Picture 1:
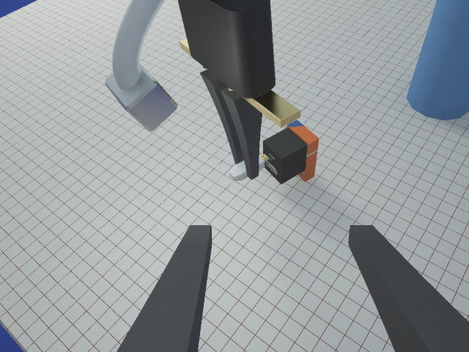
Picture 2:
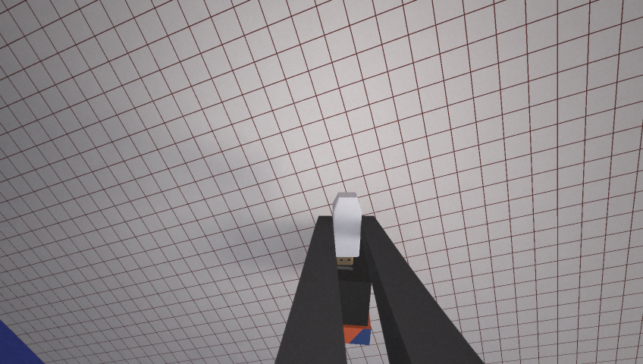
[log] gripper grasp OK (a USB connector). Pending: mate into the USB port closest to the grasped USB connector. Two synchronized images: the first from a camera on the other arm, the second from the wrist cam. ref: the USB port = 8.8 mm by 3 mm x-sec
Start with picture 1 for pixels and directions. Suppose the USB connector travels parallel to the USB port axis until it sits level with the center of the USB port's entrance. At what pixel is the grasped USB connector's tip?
(271, 154)
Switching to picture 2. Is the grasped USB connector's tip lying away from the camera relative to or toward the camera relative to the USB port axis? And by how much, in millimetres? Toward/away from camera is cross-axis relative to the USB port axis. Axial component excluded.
2.0 mm toward
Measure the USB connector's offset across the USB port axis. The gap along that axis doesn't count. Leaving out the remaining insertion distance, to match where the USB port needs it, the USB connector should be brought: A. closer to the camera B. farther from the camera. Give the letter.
B
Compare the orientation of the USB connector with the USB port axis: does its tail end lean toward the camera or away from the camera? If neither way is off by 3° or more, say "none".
none
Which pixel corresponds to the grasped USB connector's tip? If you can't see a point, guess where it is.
(344, 263)
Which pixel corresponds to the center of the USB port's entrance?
(344, 268)
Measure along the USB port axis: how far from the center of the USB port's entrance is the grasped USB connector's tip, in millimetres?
4.7 mm
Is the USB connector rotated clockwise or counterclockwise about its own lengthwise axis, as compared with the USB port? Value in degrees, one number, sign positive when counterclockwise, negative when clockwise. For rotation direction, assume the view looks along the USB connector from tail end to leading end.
5
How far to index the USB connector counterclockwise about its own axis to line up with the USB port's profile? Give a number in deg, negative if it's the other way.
-5
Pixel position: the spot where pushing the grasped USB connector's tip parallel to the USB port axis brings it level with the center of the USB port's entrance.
(344, 271)
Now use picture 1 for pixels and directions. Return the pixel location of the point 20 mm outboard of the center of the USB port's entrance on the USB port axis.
(252, 166)
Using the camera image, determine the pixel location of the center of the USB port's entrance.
(271, 155)
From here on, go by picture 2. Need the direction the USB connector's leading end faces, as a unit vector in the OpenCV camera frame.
[0.00, 0.93, 0.37]
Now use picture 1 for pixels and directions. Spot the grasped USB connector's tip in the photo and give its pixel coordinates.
(267, 156)
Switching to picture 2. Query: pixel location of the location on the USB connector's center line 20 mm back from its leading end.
(346, 228)
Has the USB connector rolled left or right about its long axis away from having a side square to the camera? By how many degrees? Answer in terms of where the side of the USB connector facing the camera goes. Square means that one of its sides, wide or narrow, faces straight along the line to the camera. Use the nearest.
6° right
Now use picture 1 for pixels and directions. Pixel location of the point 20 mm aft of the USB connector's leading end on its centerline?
(248, 167)
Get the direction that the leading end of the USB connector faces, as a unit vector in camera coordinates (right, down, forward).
[0.83, -0.47, 0.32]
